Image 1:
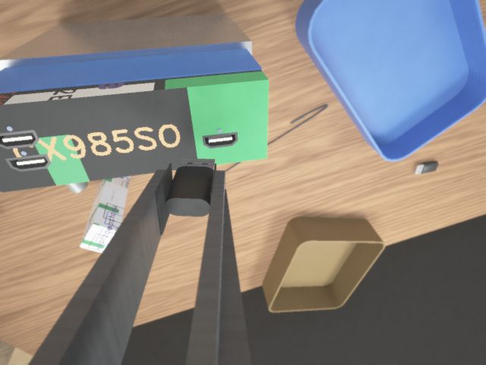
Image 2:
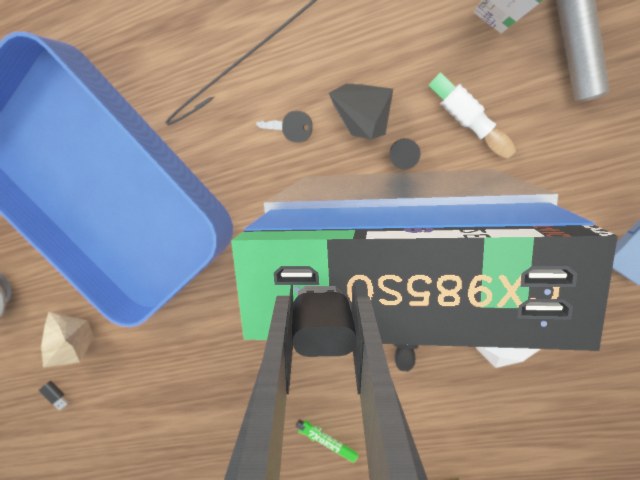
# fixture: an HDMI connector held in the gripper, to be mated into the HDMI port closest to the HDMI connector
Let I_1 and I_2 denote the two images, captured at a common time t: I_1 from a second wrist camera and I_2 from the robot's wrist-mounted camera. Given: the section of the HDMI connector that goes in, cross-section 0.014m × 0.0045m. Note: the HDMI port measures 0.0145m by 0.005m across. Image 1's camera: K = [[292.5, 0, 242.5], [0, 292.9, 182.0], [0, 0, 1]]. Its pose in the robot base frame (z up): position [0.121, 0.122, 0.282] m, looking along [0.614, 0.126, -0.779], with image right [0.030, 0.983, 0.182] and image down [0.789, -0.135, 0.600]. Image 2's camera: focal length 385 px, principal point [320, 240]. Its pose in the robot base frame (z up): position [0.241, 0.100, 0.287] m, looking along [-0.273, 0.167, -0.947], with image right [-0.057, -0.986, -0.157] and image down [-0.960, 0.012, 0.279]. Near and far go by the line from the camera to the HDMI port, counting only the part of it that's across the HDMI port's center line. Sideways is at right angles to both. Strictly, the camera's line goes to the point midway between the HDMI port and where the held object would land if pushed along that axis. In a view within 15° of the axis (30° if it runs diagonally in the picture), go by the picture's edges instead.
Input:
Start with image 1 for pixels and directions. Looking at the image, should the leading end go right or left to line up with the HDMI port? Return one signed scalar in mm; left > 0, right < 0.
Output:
-11
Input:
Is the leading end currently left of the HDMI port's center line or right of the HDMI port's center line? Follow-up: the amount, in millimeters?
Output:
Left, 11 mm
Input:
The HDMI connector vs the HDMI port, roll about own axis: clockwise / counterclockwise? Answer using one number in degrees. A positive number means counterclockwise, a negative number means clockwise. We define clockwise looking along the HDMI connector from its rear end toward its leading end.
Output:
-4
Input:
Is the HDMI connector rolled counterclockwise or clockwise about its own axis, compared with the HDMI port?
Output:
Clockwise
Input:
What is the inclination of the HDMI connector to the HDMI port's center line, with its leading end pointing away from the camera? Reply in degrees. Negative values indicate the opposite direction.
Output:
2
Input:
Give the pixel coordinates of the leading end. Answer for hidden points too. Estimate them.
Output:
[199, 162]
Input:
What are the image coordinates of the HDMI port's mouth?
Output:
[220, 140]
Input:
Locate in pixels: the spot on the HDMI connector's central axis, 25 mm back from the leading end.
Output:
[189, 199]
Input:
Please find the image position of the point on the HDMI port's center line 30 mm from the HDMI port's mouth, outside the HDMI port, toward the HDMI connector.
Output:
[229, 177]
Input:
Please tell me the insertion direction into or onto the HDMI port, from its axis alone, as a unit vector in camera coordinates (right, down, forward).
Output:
[-0.18, -0.60, 0.78]
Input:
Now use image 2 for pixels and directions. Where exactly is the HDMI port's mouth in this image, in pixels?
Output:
[295, 275]
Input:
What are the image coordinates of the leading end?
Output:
[319, 292]
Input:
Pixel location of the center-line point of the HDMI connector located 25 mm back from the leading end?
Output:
[323, 333]
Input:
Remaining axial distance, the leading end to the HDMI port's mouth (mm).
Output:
16 mm
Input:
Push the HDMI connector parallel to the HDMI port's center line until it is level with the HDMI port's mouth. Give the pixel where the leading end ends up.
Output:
[326, 274]
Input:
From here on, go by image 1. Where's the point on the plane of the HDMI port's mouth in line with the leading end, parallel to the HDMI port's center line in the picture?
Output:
[197, 144]
